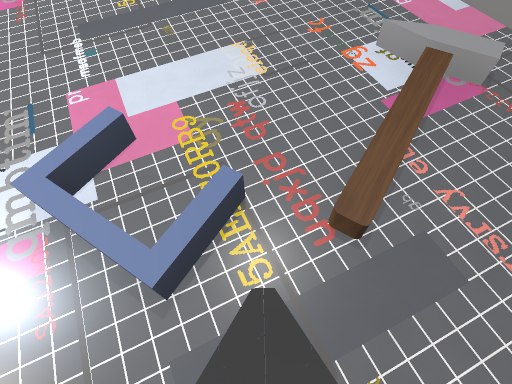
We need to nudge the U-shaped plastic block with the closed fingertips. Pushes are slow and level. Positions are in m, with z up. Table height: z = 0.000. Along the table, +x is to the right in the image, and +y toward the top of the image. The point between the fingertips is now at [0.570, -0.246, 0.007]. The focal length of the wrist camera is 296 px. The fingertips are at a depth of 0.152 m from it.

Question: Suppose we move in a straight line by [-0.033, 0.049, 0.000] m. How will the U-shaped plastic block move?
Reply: It slides, and turns counterclockwise by about 10° (seen from above).
